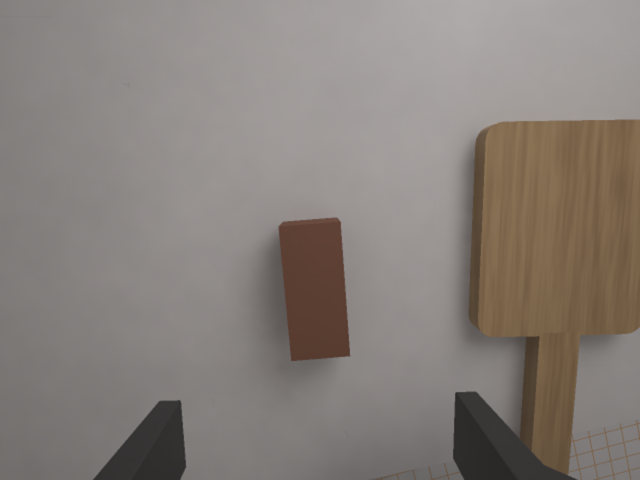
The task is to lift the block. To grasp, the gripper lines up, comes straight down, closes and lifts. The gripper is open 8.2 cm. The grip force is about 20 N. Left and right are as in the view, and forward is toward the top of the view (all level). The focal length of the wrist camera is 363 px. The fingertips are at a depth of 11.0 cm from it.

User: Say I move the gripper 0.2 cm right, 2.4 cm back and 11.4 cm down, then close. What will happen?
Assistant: It's held firmly, and lifts cleanly.

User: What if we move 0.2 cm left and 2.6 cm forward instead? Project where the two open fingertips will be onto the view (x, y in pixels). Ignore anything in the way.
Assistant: (171, 354) and (450, 346)

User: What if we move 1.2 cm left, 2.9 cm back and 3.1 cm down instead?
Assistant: (185, 451) and (391, 444)
